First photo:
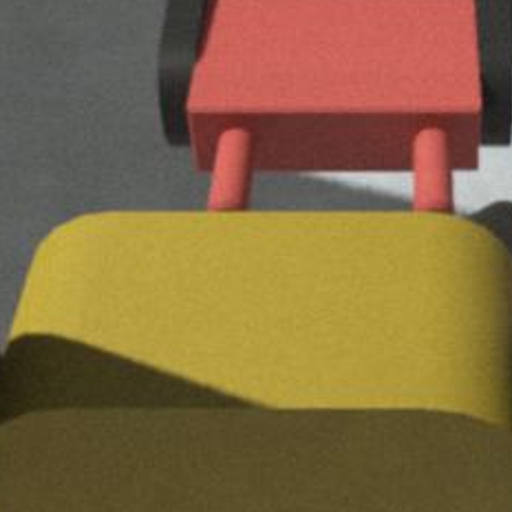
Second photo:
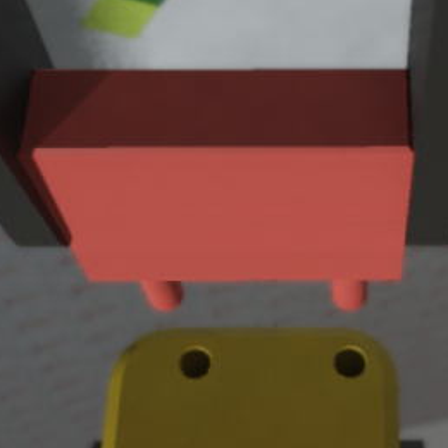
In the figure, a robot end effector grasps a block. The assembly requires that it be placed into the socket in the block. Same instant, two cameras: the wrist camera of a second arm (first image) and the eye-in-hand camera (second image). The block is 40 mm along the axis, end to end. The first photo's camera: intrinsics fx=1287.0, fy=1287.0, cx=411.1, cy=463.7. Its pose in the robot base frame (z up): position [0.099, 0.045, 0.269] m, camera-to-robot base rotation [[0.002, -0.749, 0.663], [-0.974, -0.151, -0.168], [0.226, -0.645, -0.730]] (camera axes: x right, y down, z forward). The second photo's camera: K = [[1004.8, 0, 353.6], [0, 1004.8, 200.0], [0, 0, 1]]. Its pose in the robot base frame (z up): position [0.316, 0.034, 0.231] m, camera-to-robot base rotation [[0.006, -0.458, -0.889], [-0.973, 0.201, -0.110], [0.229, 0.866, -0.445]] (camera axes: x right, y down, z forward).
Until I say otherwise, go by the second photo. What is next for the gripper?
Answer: It's lined up and straight, so slide it straight in.
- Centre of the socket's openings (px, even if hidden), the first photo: [319, 382]
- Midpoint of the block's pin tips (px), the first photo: [330, 219]
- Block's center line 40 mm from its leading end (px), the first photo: [343, 21]
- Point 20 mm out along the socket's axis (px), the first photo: [328, 244]
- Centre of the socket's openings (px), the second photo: [272, 362]
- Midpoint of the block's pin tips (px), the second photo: [258, 295]
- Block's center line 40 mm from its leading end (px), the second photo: [217, 109]
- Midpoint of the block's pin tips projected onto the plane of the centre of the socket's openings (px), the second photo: [272, 362]
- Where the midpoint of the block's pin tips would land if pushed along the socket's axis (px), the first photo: [319, 383]
